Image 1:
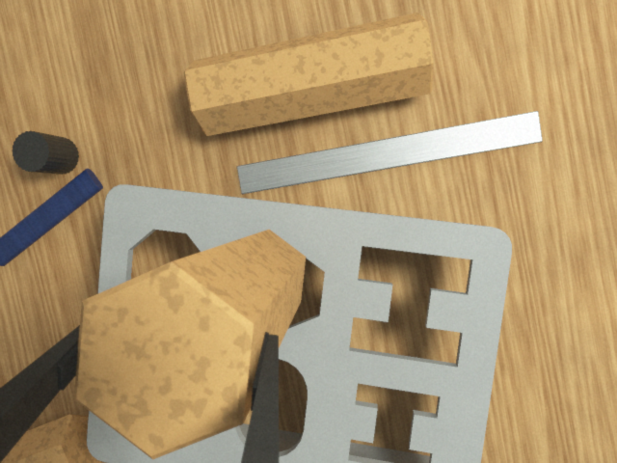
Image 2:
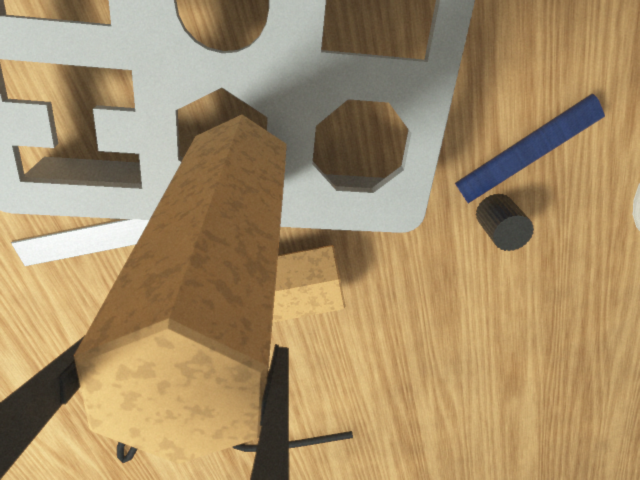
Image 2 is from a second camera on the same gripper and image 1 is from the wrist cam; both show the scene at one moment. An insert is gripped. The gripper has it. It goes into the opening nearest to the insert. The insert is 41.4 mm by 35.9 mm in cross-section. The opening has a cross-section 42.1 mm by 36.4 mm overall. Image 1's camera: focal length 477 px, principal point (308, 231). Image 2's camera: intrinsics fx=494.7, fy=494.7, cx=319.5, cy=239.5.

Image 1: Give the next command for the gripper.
Swing the insert's back end 2.8° left, pivoting on its tip. Move the insert 8 mm right and 8 mm down in the image. Then push it straight in.
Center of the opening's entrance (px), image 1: (283, 288)
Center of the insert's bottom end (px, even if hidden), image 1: (264, 273)
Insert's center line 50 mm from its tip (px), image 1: (240, 294)
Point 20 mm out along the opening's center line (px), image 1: (275, 297)
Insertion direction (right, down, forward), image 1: [0.13, -0.07, 0.99]
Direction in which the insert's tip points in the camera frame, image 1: [0.08, -0.06, 0.99]
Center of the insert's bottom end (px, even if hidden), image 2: (241, 163)
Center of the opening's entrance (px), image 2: (222, 139)
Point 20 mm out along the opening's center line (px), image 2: (217, 156)
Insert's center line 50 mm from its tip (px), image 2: (224, 222)
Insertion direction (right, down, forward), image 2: [-0.08, -0.51, 0.86]
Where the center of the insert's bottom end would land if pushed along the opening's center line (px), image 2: (242, 156)
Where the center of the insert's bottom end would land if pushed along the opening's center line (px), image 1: (268, 271)

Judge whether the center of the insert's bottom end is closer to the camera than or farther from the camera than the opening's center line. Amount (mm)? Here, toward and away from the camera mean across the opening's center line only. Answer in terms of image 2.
Farther, 5 mm

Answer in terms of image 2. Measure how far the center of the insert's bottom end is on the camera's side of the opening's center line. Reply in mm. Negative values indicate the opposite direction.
-5

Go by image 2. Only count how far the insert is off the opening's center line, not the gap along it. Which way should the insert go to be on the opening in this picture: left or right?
left

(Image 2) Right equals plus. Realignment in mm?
-10 mm
